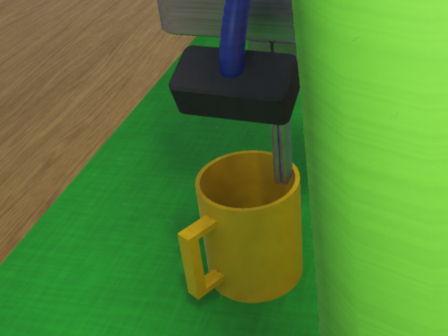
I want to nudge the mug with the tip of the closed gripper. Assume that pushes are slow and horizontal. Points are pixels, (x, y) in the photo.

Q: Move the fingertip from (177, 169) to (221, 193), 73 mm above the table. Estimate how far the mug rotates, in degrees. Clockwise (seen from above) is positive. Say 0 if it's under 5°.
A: 0
